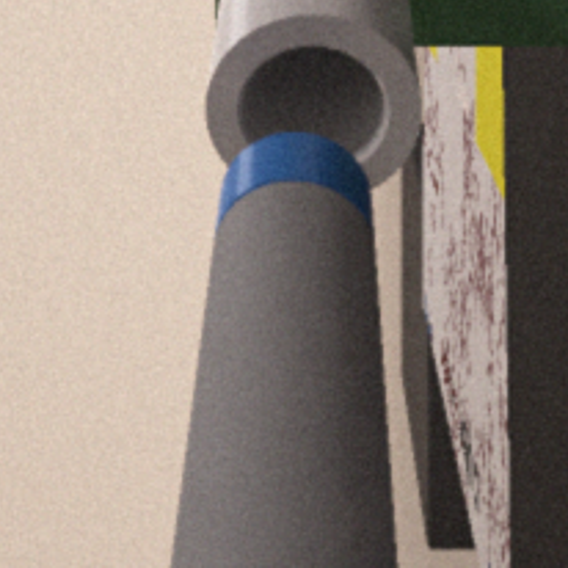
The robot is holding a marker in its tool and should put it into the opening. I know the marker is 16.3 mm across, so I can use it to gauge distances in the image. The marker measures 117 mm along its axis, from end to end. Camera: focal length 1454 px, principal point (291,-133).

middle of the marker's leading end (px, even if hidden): (296,196)
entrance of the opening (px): (313,112)
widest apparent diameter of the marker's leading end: 133 px
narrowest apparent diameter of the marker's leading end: 118 px
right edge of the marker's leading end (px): (362,198)
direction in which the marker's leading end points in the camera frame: [0.02, -0.28, 0.96]
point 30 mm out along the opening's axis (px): (312,268)
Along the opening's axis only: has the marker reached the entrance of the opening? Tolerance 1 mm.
no
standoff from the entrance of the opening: 16.0 mm
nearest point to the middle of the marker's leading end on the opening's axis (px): (312,188)
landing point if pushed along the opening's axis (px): (298,120)
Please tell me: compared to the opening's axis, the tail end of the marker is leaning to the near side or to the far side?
near side
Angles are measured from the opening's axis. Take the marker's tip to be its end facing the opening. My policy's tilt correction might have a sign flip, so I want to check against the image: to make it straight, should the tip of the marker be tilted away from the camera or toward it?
The tip should be tilted toward the camera.
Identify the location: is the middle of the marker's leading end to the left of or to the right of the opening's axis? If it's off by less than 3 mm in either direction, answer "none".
none
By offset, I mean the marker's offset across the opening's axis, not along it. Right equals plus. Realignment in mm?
1.8 mm
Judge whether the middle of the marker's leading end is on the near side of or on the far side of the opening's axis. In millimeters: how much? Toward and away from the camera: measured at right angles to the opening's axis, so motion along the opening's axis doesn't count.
far side, 1.1 mm
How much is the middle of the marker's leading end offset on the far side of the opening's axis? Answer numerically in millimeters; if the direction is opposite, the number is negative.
+1.1
